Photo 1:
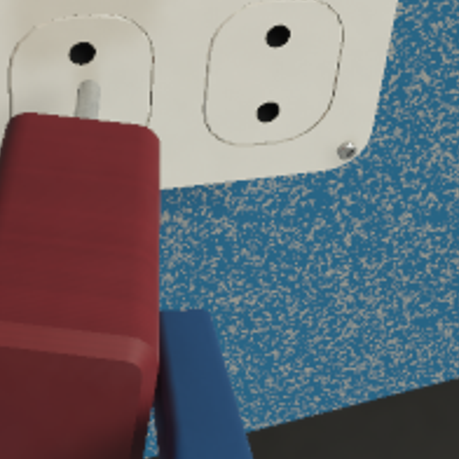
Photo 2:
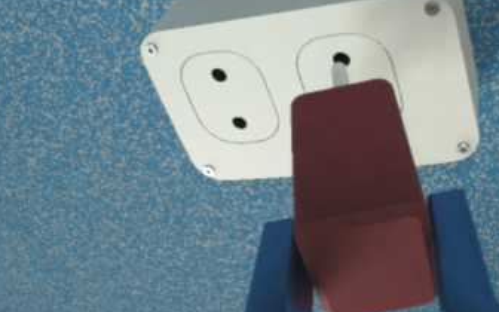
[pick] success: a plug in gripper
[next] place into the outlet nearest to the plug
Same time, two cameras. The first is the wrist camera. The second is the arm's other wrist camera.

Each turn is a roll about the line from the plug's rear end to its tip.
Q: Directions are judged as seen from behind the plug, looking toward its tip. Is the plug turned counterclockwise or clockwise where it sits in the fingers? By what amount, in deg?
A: Clockwise, 4.0°
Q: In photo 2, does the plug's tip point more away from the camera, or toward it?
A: Away
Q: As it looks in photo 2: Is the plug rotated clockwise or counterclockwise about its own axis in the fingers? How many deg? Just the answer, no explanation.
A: Clockwise, 4.0°
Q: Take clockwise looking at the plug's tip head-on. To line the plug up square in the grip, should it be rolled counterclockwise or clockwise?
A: Clockwise
